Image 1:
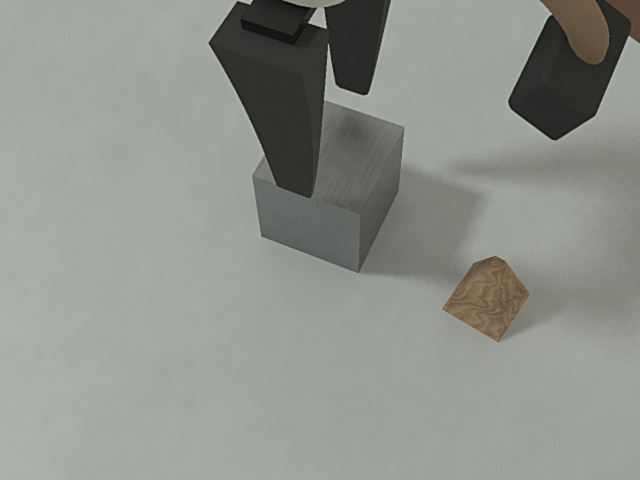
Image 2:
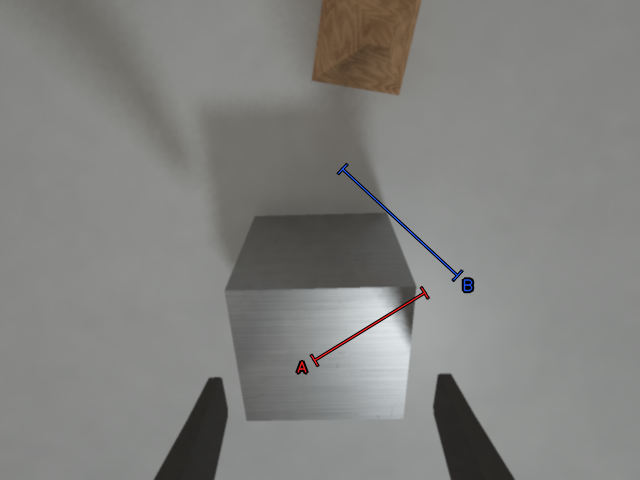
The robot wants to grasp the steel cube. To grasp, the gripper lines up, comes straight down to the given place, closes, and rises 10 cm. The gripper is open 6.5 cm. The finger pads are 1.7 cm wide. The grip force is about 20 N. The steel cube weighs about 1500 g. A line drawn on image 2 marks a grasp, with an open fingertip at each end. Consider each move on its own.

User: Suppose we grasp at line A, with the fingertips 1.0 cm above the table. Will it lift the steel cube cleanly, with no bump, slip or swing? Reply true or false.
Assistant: false

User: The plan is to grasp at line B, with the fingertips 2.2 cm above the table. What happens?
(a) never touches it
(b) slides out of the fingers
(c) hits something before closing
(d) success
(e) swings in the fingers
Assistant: b
